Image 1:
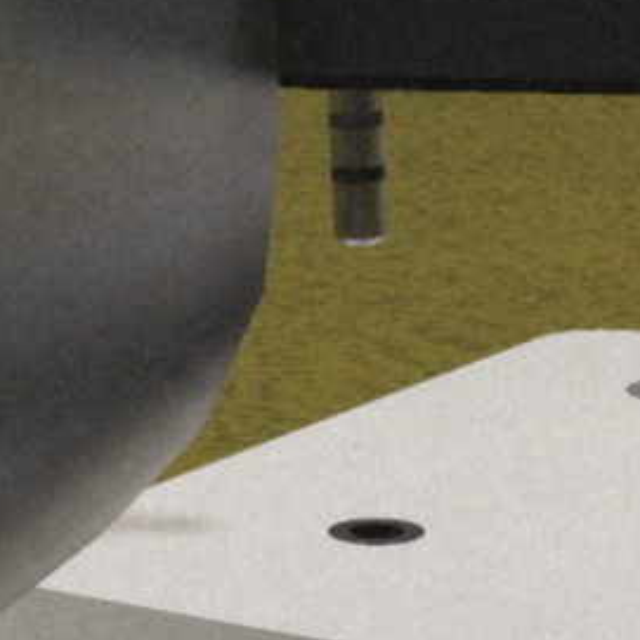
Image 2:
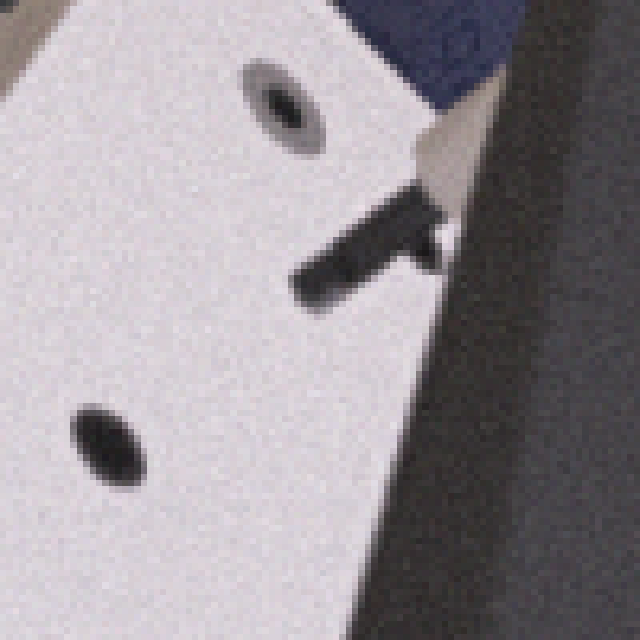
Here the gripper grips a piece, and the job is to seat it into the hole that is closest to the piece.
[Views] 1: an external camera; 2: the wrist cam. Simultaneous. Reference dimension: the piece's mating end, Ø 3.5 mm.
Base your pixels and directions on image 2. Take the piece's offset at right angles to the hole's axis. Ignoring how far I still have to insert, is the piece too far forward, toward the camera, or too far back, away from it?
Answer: It's too far forward.
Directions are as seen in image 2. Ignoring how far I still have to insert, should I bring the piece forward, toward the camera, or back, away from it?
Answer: I should bring it back.
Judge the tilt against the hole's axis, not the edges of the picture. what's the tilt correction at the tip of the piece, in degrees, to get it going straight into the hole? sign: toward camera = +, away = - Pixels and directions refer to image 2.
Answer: +4.1°
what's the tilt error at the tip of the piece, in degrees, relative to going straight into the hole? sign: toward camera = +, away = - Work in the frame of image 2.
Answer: -4.1°
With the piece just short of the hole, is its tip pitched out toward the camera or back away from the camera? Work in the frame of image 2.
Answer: Back away from the camera
